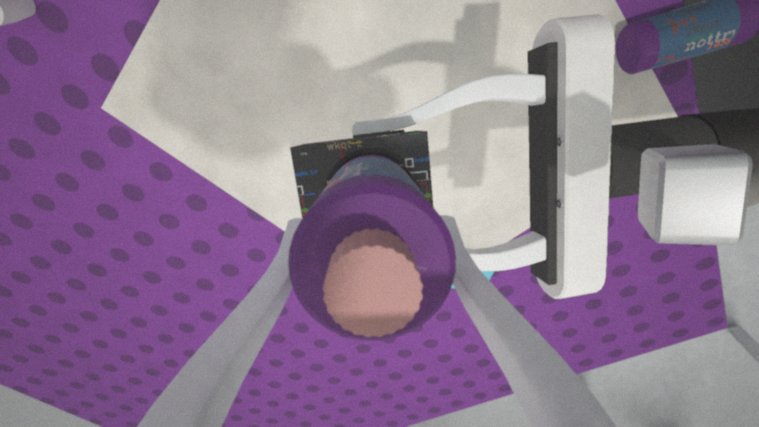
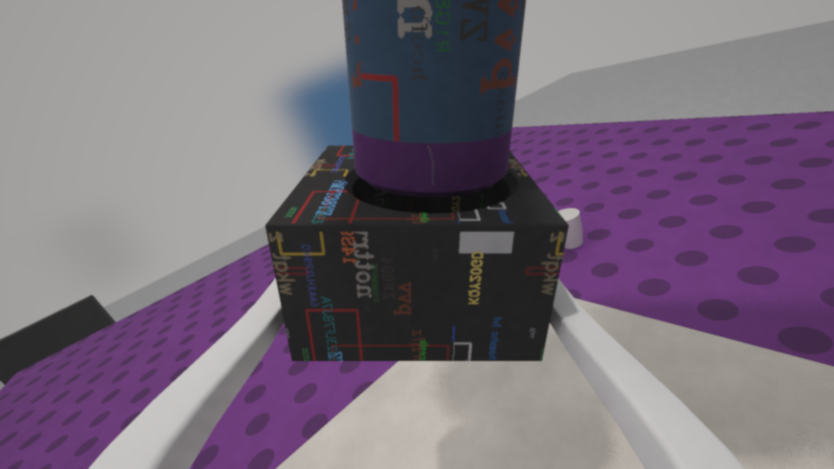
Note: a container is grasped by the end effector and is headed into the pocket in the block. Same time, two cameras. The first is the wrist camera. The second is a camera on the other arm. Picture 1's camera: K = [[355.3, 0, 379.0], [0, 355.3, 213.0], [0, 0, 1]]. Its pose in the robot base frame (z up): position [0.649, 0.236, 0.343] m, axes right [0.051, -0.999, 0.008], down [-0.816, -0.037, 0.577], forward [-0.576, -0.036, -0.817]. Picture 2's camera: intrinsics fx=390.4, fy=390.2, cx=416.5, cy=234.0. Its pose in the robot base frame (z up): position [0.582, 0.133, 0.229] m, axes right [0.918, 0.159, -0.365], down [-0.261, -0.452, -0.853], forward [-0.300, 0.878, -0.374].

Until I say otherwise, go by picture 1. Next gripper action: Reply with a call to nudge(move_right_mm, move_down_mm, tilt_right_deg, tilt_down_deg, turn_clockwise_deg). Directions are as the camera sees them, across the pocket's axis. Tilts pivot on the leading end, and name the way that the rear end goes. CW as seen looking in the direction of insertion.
nudge(0.6, 0.0, 0, 0, 0)

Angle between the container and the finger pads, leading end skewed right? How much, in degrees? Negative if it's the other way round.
0
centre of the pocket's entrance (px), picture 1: [372, 197]
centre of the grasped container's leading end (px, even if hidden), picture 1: [371, 198]
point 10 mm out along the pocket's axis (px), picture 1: [372, 201]
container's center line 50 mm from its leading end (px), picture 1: [371, 227]
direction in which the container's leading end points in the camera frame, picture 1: [-0.03, -0.24, 0.97]
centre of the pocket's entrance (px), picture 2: [430, 178]
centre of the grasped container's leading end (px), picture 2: [430, 172]
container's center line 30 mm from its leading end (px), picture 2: [432, 50]
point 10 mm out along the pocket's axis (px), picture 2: [431, 141]
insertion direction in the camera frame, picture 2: [0.00, 0.89, 0.46]
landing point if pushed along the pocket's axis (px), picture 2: [430, 177]
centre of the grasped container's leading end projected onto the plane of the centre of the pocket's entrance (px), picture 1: [371, 197]
